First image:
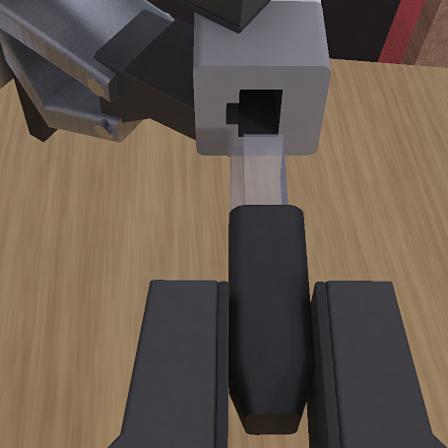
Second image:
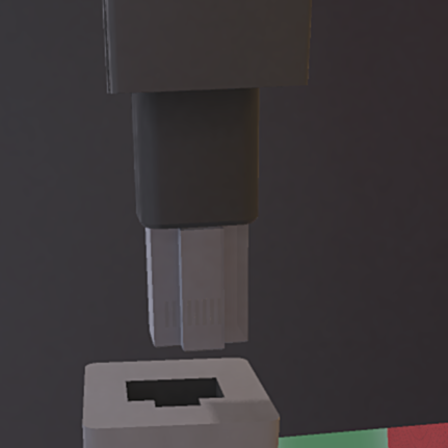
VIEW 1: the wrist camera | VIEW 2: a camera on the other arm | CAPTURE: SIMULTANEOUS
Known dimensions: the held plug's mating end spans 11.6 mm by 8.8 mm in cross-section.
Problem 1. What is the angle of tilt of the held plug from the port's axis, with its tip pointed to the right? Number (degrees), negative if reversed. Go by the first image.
0.8

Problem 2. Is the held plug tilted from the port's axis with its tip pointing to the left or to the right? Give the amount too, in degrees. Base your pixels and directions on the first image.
Right, 0.8 deg

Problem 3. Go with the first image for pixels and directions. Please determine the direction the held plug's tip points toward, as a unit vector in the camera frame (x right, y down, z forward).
[-0.01, -0.79, 0.61]

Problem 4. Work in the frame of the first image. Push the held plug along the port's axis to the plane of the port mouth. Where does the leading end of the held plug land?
[261, 125]

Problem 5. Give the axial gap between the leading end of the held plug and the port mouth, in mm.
6.8 mm

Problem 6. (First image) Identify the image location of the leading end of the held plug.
[262, 155]

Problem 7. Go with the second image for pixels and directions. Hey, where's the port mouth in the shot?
[173, 389]

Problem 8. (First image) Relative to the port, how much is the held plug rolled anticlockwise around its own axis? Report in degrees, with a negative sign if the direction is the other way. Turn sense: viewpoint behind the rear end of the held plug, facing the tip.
1.1

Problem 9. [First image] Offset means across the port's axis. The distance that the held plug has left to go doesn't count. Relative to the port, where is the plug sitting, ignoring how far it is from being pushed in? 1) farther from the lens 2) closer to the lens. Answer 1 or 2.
1

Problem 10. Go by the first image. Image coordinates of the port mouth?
[259, 114]

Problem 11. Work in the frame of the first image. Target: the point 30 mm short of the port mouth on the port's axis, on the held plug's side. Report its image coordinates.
[267, 264]

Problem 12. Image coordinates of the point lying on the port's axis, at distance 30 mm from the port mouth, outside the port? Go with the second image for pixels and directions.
[172, 150]

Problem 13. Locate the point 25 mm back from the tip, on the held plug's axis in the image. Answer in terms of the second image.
[193, 134]

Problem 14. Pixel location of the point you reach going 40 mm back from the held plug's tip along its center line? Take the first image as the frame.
[270, 380]

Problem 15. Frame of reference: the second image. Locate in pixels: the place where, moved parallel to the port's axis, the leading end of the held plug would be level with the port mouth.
[197, 386]

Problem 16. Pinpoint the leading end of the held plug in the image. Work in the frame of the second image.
[197, 337]

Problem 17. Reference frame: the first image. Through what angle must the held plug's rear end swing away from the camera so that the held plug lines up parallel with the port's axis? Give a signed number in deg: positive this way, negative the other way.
1.4

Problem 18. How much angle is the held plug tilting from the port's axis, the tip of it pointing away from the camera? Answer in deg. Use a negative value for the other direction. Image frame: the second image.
1.0
